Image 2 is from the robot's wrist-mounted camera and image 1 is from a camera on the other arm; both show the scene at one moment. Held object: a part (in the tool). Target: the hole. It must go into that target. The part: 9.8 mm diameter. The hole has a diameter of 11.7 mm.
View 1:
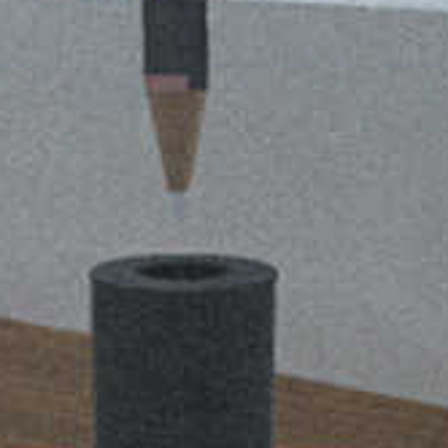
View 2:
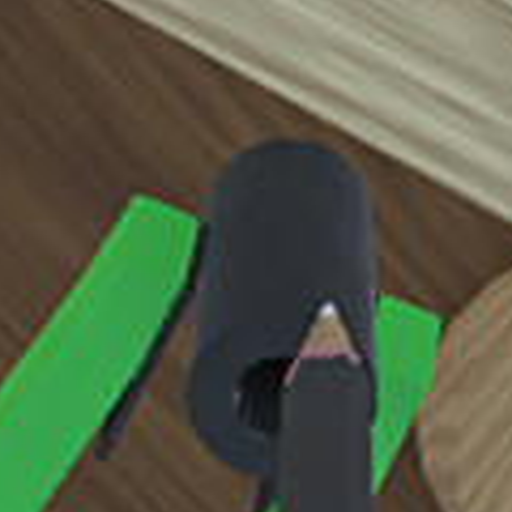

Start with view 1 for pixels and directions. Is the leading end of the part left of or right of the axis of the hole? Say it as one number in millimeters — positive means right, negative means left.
-1
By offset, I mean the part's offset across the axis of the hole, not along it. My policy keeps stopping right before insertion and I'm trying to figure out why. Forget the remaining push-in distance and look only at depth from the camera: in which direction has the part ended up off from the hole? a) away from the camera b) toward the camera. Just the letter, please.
a
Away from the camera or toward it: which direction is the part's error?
Away from the camera.
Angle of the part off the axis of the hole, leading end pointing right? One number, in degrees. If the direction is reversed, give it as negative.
0.8
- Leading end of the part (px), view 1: [178, 224]
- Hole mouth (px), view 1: [183, 270]
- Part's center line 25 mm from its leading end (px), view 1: [175, 32]
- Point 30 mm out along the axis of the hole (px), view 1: [183, 19]
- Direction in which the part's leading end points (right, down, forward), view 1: [0.01, 0.94, 0.33]
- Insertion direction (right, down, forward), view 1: [0.00, 0.94, 0.34]
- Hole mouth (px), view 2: [282, 399]
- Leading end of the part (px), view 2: [328, 308]
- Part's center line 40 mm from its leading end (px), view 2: [325, 487]
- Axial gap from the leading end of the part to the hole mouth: 3 mm
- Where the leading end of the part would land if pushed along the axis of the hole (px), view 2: [328, 294]
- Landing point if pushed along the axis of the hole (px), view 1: [178, 248]
